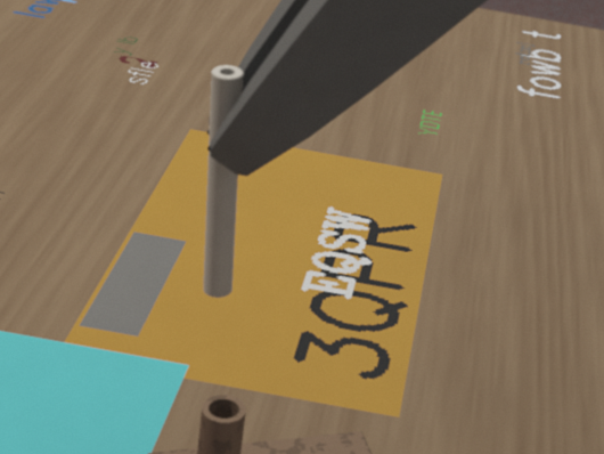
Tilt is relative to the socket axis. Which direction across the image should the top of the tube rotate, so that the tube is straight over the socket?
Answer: Right

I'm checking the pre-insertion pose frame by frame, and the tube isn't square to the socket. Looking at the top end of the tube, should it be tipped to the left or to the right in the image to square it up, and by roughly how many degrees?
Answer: To the right, about 3°

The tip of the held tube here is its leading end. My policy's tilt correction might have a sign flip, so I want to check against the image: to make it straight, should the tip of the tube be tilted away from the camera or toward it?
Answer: The tip should be tilted toward the camera.

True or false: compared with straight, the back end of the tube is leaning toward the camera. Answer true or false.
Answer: true

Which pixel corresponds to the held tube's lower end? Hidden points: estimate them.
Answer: [217, 289]

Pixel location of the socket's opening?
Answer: [224, 408]

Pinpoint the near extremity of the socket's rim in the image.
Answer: [223, 418]

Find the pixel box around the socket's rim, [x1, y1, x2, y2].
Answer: [208, 398, 239, 418]

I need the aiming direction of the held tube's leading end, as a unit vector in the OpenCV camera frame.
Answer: [-0.11, 0.88, 0.47]

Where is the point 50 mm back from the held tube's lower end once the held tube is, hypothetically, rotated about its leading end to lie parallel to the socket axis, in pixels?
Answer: [237, 96]

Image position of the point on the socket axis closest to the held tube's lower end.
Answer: [237, 289]
